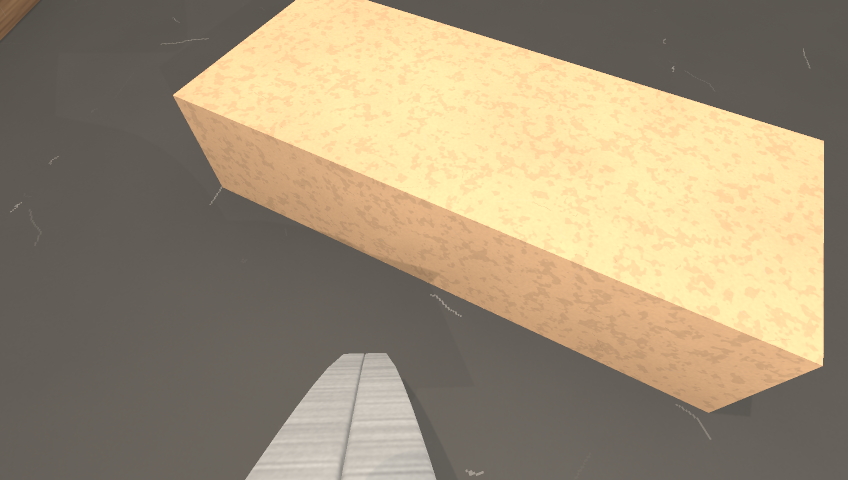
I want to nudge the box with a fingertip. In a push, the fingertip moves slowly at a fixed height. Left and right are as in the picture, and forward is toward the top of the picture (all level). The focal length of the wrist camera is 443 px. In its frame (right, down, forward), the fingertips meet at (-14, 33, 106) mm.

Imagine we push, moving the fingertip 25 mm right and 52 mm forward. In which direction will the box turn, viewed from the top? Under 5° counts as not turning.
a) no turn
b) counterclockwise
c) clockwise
a

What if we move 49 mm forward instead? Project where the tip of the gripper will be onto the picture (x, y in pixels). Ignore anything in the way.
(378, 214)

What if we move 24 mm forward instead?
(373, 286)
